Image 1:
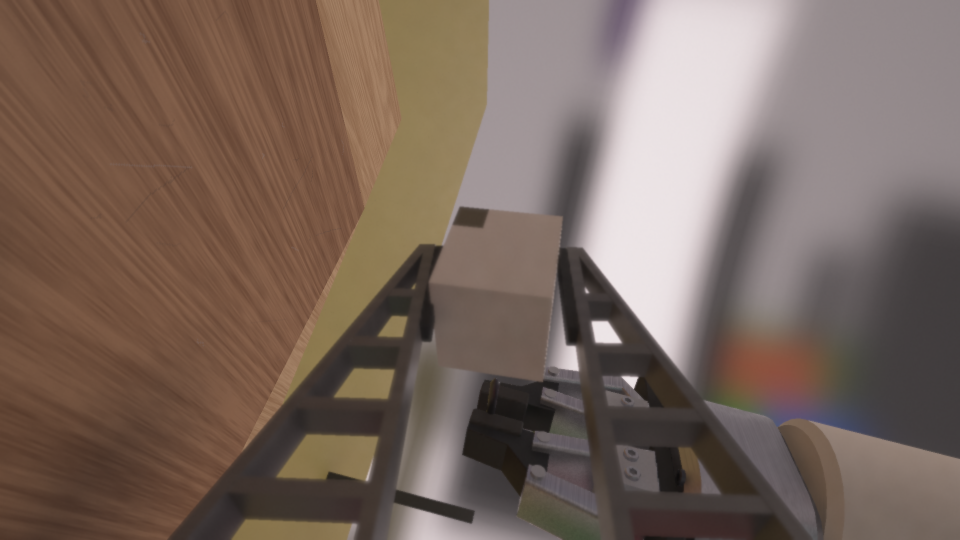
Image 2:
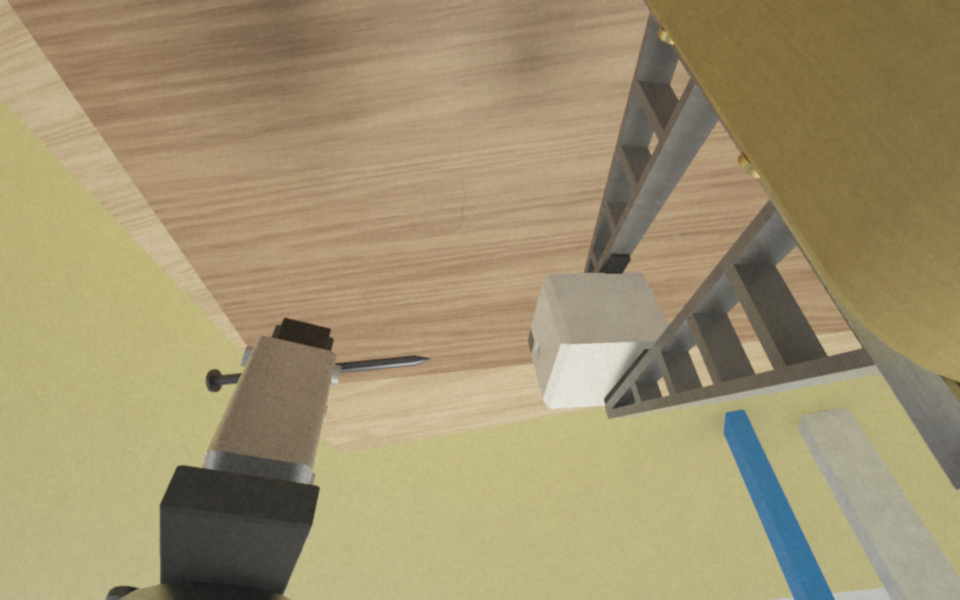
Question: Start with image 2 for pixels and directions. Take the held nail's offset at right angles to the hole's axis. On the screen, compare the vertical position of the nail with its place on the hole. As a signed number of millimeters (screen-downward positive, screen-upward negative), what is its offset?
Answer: +0.9 mm
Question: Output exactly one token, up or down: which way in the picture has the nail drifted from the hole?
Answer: down
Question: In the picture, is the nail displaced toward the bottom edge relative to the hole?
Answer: Yes
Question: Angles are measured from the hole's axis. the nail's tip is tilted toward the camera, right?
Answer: yes
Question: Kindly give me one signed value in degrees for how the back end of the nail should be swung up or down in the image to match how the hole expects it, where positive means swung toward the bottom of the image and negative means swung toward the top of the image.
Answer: -3°
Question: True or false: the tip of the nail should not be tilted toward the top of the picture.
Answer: True
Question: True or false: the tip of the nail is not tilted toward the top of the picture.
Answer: False
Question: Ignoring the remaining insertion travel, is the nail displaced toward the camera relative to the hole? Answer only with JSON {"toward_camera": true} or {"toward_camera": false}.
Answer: {"toward_camera": false}
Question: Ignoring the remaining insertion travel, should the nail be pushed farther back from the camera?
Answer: No.
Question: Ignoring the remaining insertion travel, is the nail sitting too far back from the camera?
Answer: Yes.
